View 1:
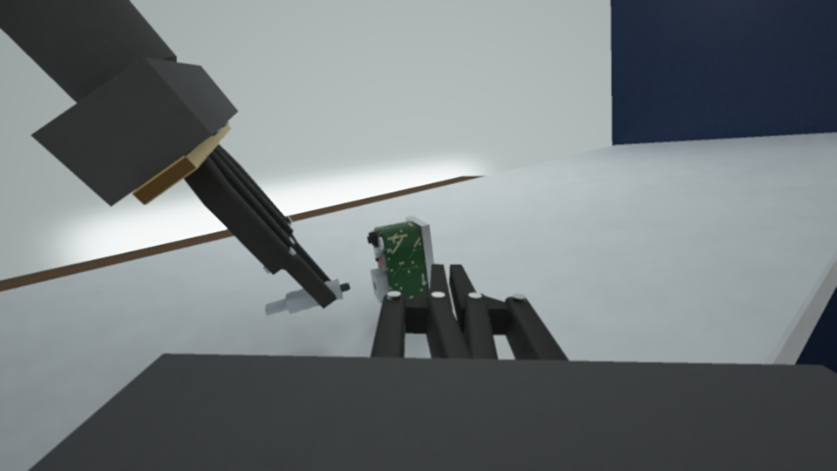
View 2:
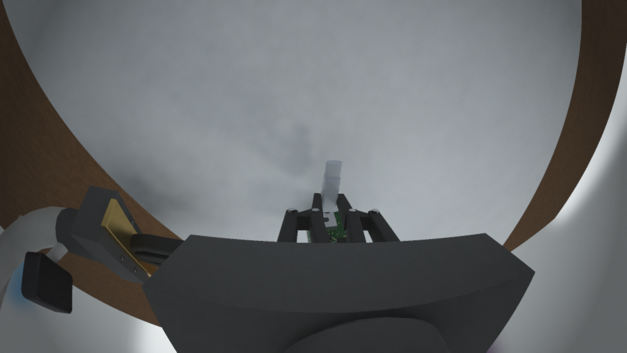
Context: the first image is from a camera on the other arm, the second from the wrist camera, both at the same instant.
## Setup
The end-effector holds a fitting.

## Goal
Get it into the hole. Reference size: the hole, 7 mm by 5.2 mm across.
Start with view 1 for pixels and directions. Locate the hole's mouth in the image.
[375, 286]
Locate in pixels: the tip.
[349, 285]
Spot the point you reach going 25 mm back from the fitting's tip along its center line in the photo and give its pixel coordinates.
[309, 297]
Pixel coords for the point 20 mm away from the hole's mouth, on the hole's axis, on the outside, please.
[343, 293]
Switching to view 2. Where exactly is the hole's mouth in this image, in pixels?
[325, 219]
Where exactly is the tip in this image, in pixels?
[326, 212]
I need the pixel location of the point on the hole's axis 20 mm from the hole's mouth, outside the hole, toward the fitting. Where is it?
[326, 205]
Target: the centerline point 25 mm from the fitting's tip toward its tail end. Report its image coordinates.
[330, 189]
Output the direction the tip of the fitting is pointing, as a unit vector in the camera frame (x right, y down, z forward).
[-0.07, 0.81, 0.58]
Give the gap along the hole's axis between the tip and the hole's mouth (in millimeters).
16
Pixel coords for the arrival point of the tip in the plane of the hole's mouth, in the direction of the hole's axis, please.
[325, 223]
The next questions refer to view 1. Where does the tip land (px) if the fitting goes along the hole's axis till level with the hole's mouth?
[374, 280]
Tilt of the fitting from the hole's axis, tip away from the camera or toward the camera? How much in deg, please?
6.0° toward
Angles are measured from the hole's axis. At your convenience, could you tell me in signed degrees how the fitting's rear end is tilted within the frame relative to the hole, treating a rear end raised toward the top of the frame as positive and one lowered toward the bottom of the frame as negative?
-3.6°
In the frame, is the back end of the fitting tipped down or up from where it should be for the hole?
down
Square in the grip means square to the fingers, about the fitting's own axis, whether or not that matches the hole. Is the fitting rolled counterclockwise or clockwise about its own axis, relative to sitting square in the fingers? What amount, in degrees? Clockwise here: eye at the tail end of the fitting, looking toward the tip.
Can't tell exactly from this view: somewhere between 12.0° clockwise and 26.0° counterclockwise. A closer look or another angle would help.
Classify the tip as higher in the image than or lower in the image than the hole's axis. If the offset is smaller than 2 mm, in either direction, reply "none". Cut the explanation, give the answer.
Higher
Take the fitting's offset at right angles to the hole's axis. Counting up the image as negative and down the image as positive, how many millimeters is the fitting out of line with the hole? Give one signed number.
-4 mm
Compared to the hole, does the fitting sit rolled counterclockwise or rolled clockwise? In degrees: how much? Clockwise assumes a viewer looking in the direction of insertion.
Hard to tell from this view: probably between 33.0° clockwise and 5.0° counterclockwise. A closer look or another angle would help.
